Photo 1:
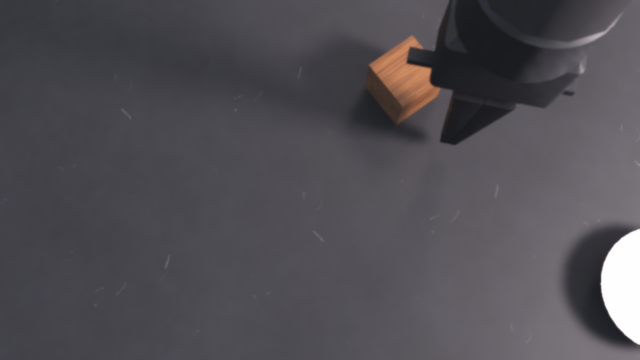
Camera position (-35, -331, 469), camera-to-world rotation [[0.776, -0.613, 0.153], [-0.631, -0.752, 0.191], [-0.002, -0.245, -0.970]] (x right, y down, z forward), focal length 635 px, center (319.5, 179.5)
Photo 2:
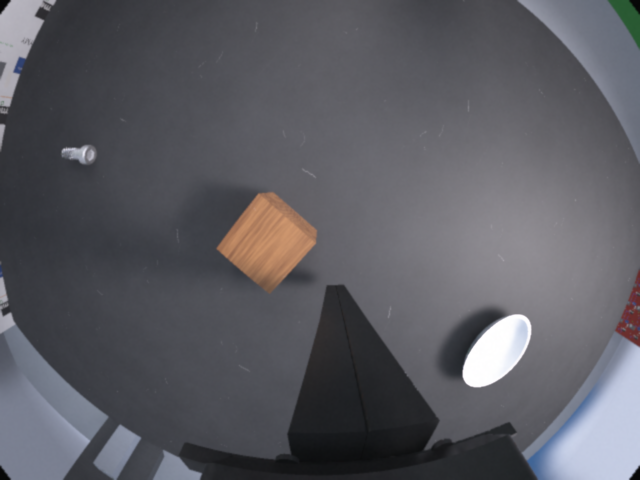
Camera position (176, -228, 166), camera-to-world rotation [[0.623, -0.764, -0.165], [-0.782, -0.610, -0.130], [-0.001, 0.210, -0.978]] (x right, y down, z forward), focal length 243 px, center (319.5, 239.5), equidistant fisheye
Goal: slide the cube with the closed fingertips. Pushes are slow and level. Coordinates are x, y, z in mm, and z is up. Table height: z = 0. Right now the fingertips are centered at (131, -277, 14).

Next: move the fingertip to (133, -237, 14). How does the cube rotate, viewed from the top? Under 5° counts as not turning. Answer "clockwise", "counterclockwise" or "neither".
neither
